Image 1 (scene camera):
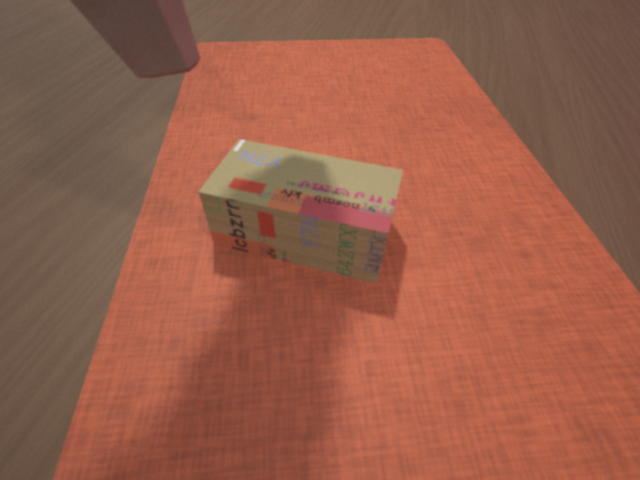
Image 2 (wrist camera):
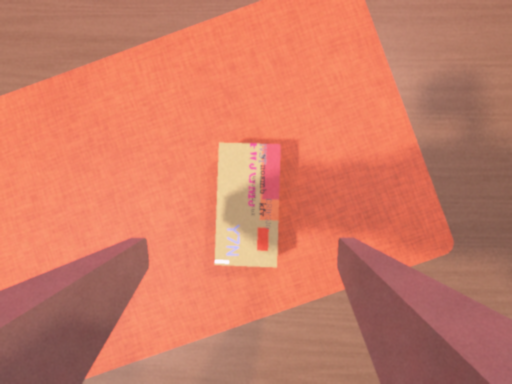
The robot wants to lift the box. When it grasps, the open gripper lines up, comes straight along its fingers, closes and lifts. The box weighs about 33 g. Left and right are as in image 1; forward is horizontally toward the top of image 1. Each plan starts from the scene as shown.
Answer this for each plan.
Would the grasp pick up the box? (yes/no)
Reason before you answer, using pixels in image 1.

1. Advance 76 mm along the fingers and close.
Open fingertips: (272, 259) and (324, 138)
Their height above the table: 31 mm
Way in: clear.
The fingers overlap it by 7 mm from their tips.
Width at the pads: 43 mm
Once gripped, the pads press on it head-on.
Weight: about 33 g
Center of mass: (305, 208)
The pads can hold that.
Answer: yes

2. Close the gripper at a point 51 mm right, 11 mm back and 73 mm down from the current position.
Open fingertips: (353, 273) and (384, 146)
Their height above the table: 31 mm
Way in: clear.
The fingers overlap it by 7 mm from their tips.
Width at the pads: 42 mm
Once gripped, the pads press on it head-on.
Weight: about 33 g
Center of mass: (305, 208)
The pads can hold that.
Answer: yes

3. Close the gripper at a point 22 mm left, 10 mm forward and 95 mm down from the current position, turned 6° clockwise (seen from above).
Open fingertips: (181, 261) and (264, 156)
Their height above the table: 9 mm
Way in: clear.
The fingers overlap it by 26 mm from their tips.
Width at the pads: 43 mm
Once gripped, the pads press on it head-on.
Weight: about 33 g
Center of mass: (305, 208)
The pads can hold that.
Answer: yes
